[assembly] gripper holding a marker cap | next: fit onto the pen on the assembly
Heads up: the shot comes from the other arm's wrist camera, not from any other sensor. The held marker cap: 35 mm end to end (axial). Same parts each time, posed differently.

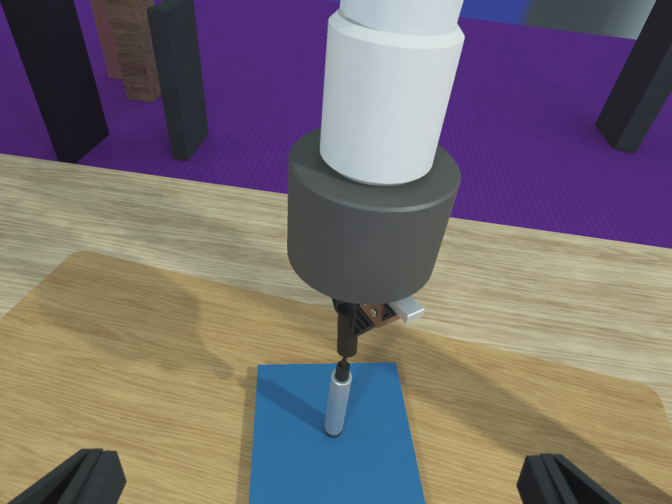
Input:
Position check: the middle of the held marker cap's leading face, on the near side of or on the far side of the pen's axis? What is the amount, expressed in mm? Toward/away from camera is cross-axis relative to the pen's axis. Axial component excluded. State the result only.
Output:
Near side, 1 mm

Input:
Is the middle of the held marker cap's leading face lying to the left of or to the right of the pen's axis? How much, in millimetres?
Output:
Right, 1 mm

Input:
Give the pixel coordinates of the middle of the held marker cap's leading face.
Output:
[347, 350]

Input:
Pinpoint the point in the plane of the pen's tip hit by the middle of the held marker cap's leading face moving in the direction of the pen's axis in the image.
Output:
[345, 360]

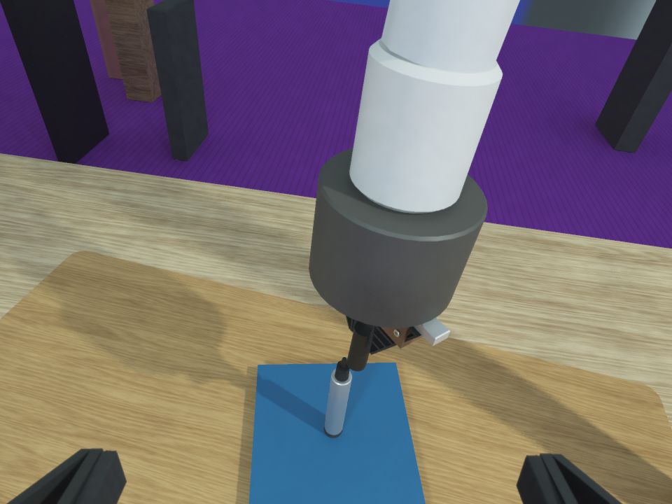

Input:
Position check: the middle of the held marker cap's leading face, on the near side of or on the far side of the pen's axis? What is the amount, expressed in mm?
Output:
Near side, 3 mm

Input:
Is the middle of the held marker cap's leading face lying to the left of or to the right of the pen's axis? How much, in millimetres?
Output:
Right, 8 mm

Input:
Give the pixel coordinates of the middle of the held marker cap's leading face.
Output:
[356, 363]

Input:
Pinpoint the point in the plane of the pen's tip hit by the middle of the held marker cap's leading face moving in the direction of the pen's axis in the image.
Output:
[356, 365]

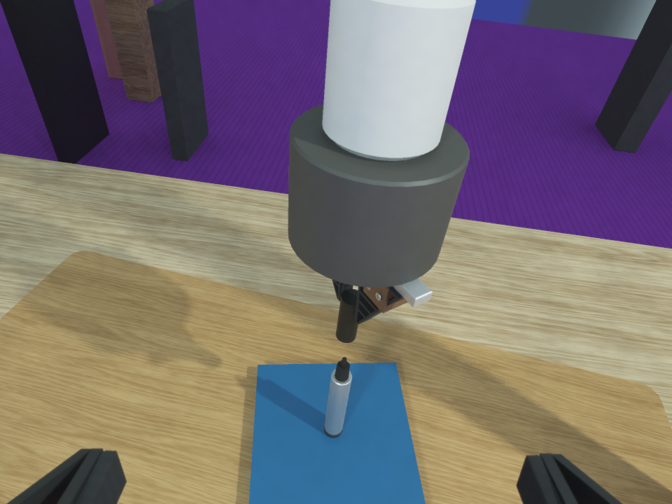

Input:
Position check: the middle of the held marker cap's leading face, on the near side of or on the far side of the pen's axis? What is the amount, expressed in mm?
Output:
Far side, 1 mm

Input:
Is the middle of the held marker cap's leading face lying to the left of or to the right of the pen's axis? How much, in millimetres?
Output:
Left, 1 mm

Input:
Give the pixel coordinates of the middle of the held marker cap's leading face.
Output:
[345, 335]

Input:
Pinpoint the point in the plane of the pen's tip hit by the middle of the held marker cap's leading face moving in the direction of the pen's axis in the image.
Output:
[342, 356]

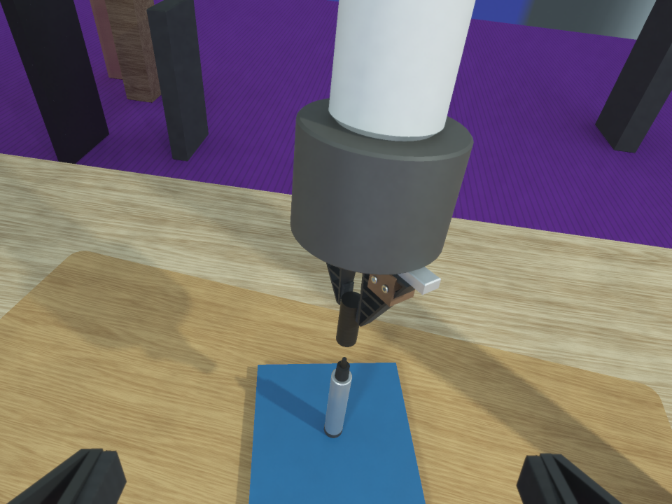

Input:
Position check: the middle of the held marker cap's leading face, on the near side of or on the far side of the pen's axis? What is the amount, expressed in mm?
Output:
Near side, 5 mm

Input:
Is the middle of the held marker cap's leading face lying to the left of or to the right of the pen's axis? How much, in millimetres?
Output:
Left, 1 mm

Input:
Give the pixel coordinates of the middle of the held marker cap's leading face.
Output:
[346, 338]

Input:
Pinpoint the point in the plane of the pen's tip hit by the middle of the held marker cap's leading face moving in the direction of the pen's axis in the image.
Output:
[342, 364]

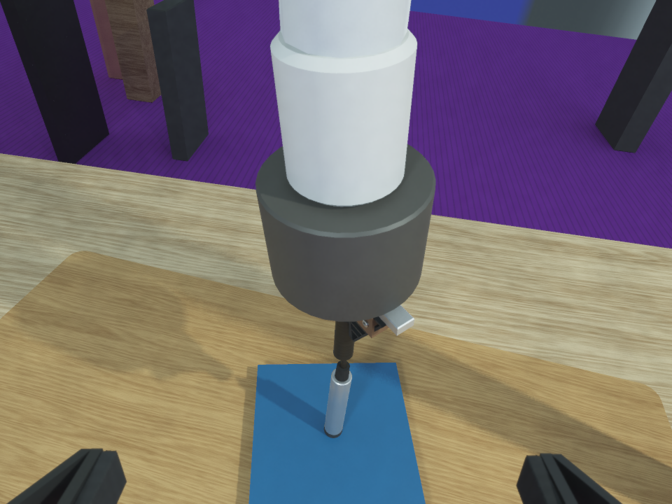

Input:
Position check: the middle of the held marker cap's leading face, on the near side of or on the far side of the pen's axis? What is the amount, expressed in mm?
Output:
Near side, 3 mm

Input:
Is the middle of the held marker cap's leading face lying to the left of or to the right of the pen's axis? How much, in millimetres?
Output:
Left, 1 mm

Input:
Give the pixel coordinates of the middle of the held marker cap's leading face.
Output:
[343, 352]

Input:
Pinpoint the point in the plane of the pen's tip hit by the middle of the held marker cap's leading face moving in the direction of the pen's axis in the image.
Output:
[341, 361]

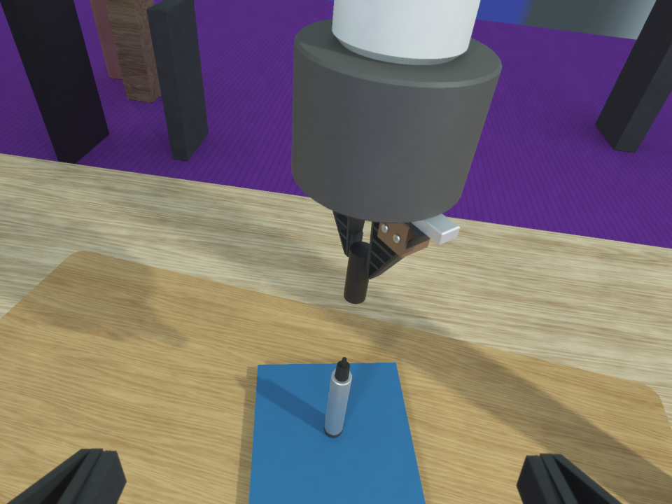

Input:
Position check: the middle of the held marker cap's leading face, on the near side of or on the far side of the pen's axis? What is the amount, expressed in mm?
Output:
0 mm

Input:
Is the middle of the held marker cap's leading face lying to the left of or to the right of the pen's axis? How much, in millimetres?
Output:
0 mm

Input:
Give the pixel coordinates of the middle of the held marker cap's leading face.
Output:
[354, 296]

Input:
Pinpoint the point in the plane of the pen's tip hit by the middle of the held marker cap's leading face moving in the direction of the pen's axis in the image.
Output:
[344, 358]

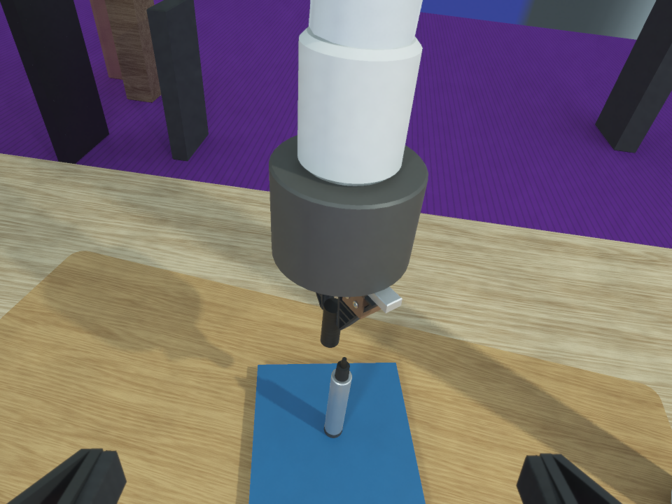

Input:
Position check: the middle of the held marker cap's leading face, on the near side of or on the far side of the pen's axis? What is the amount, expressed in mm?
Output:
Far side, 13 mm

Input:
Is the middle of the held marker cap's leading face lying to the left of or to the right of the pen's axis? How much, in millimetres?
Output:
Left, 11 mm

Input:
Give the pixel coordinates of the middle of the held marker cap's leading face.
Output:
[329, 340]

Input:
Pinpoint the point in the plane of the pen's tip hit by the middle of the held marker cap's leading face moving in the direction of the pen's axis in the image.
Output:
[329, 340]

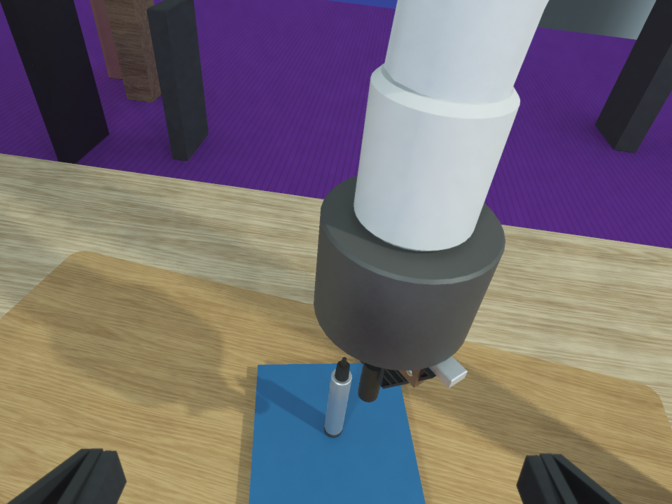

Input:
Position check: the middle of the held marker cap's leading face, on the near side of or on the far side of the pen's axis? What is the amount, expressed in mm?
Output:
Near side, 21 mm

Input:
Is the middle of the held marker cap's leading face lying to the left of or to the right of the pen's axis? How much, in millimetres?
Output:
Right, 18 mm

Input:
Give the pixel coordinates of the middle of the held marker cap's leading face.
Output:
[367, 392]

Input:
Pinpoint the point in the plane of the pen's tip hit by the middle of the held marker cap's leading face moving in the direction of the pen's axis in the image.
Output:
[367, 393]
